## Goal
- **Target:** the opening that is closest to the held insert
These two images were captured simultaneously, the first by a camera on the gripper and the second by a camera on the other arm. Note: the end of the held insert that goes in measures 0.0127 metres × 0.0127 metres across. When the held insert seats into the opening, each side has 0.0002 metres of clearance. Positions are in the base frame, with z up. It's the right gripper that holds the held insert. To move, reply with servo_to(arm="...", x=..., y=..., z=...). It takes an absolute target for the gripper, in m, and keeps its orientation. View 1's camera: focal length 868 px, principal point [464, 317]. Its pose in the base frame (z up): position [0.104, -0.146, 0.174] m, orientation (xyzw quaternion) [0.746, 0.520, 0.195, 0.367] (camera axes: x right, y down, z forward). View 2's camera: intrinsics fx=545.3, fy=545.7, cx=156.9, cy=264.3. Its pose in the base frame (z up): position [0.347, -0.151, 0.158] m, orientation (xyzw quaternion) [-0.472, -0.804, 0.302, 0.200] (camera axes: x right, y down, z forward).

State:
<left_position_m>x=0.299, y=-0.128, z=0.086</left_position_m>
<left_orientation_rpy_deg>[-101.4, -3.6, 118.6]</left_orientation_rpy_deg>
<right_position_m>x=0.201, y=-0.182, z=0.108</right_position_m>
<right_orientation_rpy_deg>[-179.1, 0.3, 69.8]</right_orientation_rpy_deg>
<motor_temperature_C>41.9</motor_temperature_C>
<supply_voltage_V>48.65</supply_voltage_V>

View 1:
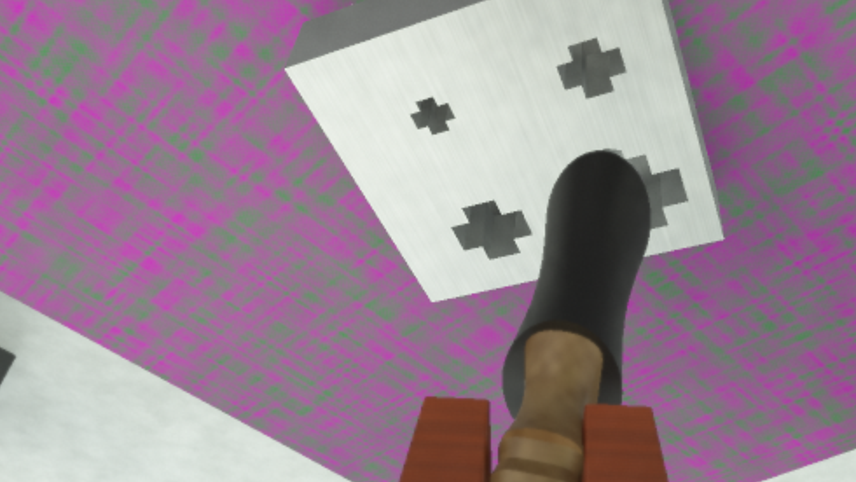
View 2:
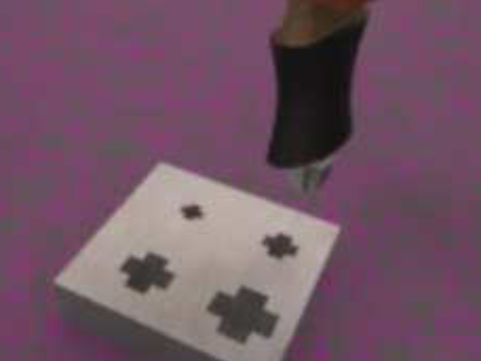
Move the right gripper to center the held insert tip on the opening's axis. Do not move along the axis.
servo_to(arm="right", x=0.199, y=-0.185, z=0.108)

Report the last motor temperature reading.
41.9 C
